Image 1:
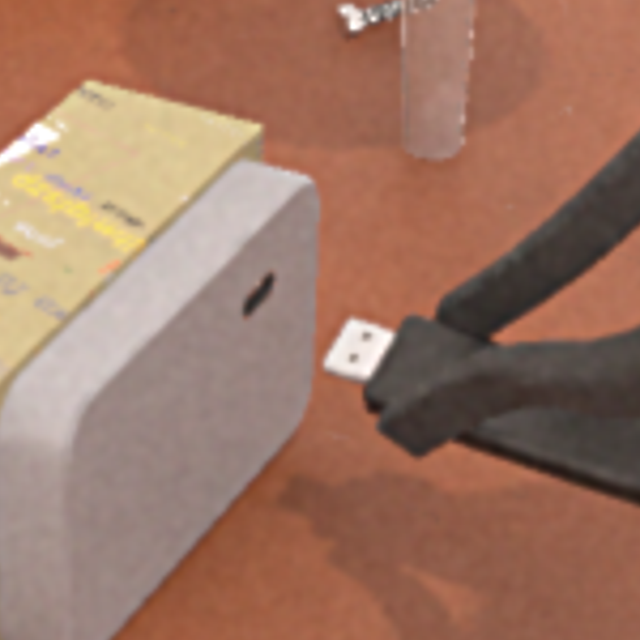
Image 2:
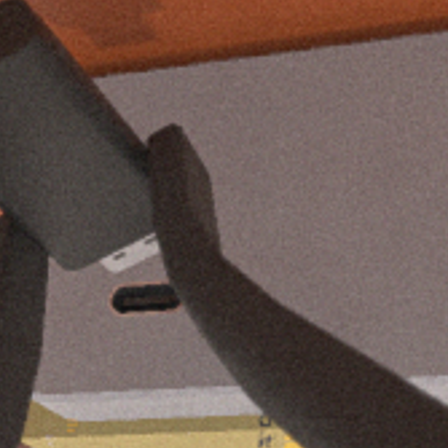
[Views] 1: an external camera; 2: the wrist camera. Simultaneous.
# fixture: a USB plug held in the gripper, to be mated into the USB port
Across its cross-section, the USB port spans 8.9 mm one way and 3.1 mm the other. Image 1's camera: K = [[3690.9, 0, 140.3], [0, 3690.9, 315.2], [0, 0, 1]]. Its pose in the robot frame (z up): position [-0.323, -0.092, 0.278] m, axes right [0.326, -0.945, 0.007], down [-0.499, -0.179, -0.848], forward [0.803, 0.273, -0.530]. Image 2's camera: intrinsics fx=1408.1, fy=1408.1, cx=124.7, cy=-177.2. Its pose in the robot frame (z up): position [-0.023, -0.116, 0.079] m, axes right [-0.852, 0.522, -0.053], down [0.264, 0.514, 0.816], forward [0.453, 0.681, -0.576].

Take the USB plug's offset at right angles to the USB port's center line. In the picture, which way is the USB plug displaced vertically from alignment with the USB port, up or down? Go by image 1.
Down
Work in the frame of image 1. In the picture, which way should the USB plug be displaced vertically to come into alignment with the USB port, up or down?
Up
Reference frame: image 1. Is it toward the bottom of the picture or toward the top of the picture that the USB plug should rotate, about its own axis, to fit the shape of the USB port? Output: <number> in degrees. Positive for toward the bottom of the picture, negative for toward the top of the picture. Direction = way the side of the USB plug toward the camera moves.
-23.1
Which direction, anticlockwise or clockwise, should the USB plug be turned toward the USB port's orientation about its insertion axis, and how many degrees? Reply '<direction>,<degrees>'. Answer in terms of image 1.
clockwise,23.1
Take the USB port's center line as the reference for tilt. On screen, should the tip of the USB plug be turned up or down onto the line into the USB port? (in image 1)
down
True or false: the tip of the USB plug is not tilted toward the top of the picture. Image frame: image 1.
False
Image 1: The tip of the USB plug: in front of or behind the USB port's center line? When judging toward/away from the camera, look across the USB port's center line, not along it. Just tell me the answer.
in front
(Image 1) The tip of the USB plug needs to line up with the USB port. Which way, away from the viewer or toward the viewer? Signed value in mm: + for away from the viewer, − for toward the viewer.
3.4
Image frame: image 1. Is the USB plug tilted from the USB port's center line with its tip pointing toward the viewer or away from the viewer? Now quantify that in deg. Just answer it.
away, 0.8°
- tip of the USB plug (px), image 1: (337, 344)
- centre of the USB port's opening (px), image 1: (258, 294)
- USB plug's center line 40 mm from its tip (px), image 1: (630, 445)
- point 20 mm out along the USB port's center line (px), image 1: (401, 334)
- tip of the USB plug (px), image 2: (141, 249)
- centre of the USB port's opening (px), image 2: (147, 298)
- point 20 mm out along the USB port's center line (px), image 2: (74, 240)
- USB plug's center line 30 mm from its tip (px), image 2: (29, 129)
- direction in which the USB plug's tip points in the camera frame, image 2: [0.35, 0.58, 0.74]
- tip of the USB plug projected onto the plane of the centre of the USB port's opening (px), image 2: (186, 287)
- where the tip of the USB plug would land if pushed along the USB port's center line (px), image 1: (241, 317)
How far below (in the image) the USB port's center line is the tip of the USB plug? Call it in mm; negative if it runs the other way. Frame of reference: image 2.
-0.6
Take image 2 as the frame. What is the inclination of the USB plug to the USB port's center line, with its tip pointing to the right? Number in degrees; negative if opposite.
-2.4
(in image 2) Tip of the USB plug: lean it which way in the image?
Right
